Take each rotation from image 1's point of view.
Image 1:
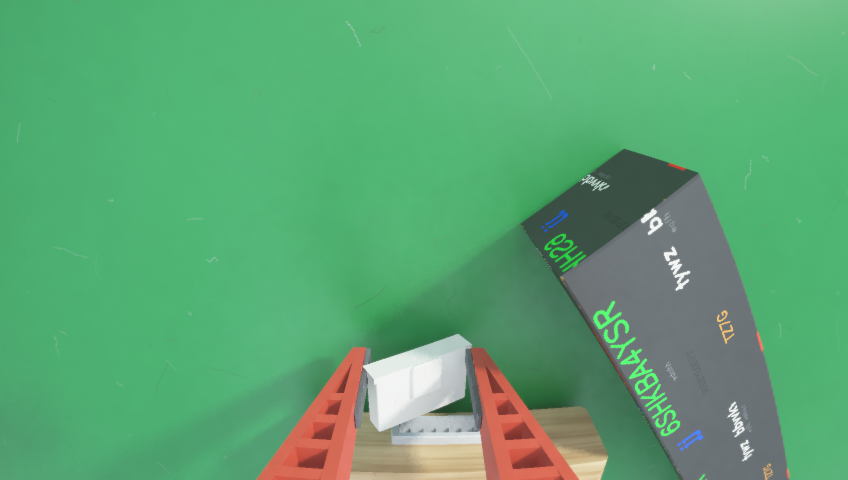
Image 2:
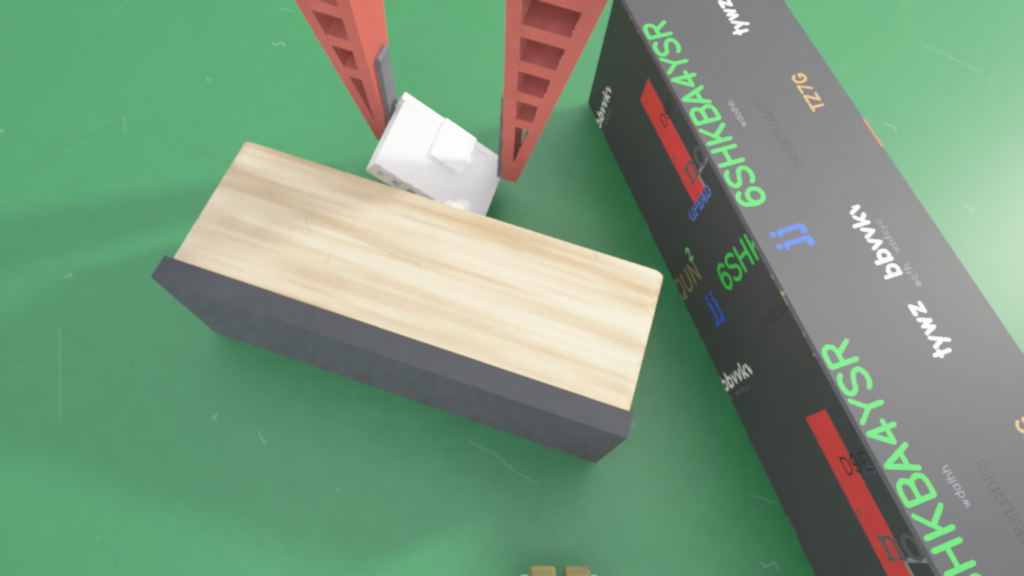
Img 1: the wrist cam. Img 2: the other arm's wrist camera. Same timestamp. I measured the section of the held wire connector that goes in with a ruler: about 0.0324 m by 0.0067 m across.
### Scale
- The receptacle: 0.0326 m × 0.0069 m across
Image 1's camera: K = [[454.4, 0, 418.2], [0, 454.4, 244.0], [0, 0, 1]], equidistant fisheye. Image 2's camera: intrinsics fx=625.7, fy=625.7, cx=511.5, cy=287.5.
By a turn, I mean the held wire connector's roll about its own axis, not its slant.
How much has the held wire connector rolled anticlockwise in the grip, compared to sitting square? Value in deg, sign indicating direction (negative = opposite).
32

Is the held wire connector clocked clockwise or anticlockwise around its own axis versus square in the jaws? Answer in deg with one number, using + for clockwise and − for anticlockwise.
-32
